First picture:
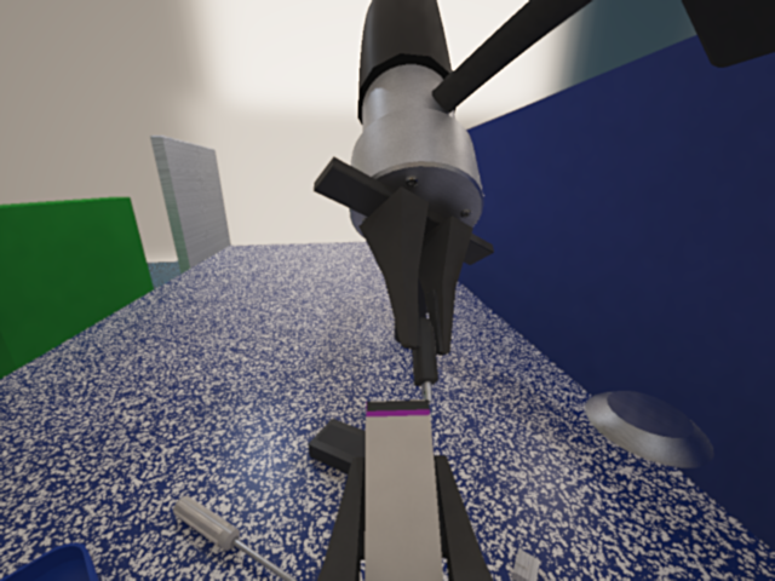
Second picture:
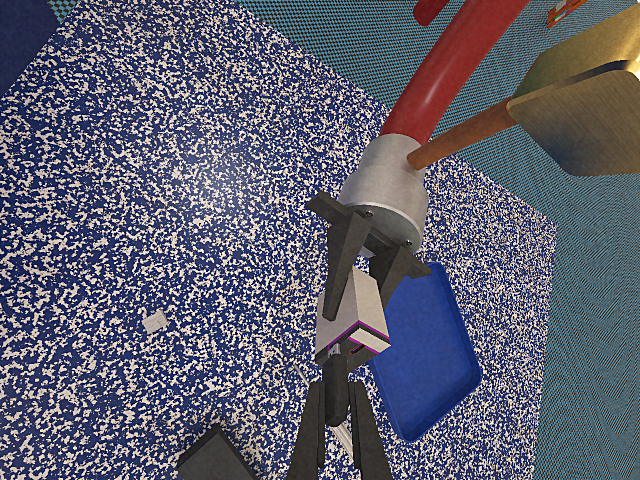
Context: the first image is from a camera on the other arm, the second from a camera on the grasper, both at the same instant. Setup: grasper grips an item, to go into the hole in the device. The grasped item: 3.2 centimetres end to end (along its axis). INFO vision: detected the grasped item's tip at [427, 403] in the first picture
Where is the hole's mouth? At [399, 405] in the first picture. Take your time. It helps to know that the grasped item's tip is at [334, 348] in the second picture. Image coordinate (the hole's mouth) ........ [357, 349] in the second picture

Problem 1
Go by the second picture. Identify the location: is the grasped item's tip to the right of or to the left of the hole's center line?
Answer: Left
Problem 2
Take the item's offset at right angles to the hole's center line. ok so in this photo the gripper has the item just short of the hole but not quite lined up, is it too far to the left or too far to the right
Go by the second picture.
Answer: too far to the left
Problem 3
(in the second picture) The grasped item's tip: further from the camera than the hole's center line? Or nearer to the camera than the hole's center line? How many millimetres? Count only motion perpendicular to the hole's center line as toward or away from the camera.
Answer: Nearer, 2.9 mm
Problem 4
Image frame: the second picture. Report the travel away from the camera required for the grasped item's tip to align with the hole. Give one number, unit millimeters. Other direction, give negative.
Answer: 2.9
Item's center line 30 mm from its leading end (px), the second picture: [335, 417]
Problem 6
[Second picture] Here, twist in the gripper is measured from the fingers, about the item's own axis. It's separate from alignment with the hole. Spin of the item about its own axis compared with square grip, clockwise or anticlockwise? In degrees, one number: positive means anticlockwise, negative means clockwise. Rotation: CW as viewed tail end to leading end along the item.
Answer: -31
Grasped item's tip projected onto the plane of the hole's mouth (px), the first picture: [427, 406]
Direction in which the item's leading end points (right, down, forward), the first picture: [0.02, 0.89, -0.45]
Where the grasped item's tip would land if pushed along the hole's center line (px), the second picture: [334, 346]
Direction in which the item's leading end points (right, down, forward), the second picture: [0.03, -0.54, 0.84]
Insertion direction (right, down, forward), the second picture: [0.03, -0.54, 0.84]
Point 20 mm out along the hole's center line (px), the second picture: [361, 391]
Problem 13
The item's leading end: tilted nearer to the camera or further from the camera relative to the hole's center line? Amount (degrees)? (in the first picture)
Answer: 0 degrees
